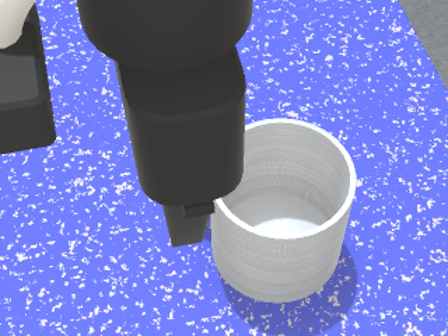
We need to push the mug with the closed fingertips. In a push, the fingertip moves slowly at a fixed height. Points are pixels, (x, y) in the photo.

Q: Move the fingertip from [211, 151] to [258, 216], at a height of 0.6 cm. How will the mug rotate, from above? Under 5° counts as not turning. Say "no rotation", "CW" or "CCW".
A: no rotation

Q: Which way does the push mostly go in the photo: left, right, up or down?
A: down
